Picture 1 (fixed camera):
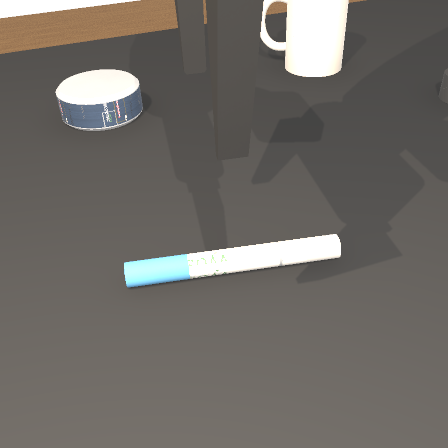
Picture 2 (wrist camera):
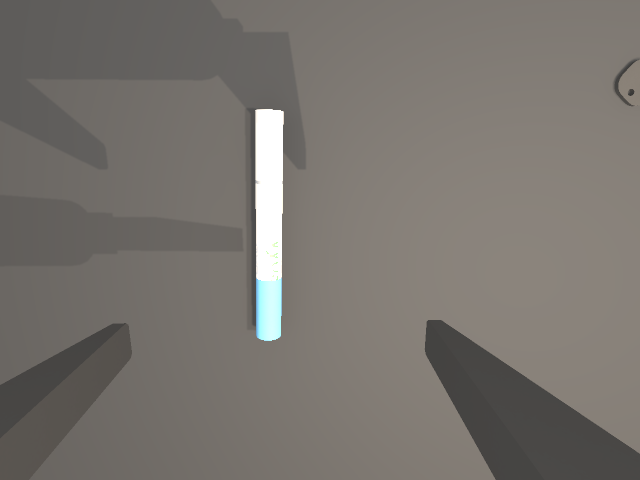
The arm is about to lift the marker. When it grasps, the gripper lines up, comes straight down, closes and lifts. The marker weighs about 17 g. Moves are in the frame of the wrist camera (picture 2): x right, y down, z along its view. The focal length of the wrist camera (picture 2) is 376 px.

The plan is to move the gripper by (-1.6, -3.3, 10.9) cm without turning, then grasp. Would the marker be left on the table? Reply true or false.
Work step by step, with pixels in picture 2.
Open fingertips: (193, 239) and (350, 238)
Their height above the table: 0.8 cm
Way in: clear.
The fingers overlap it by 0.8 cm from their tips.
Width at the pads: 1.5 cm
Once gripped, the pads press on it about 5° from head-on.
Weight: about 17 g
Center of mass: (269, 231), 0.5 cm horizontally from the middle of where it's gripped
The pads can hold that.
Answer: false

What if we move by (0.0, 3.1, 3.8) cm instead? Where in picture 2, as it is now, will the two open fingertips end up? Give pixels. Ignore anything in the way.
(175, 387) and (401, 383)

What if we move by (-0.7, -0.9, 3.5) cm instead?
(154, 294) and (384, 292)
